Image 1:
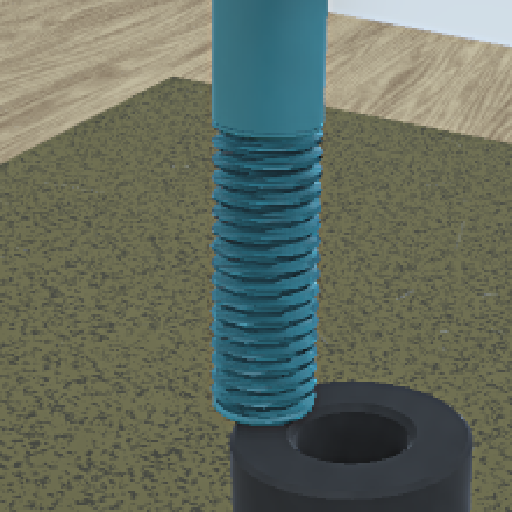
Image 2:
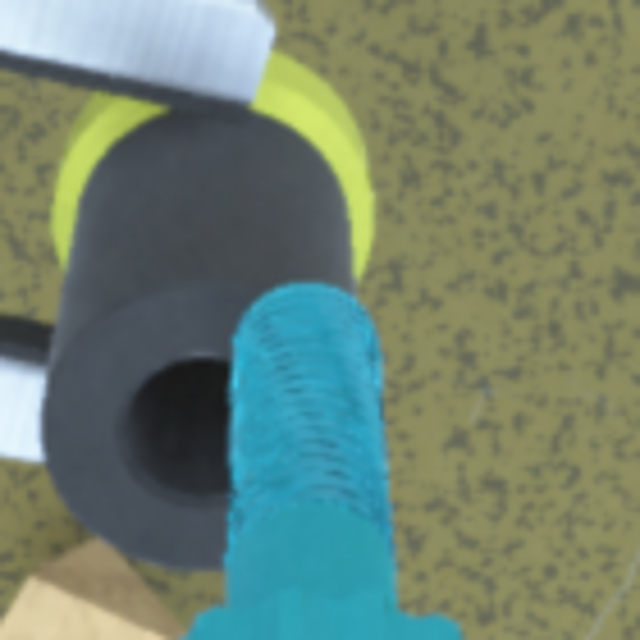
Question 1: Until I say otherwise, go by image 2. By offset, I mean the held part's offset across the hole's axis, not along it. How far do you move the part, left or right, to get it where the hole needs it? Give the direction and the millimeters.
6 mm left
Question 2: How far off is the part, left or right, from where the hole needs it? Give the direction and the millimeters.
6 mm right
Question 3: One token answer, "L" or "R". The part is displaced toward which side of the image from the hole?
R
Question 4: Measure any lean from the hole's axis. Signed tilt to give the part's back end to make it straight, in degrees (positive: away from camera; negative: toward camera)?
-3°
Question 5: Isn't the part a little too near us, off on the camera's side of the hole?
Yes
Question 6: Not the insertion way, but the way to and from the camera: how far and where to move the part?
5 mm farther from the camera
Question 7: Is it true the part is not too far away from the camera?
Yes
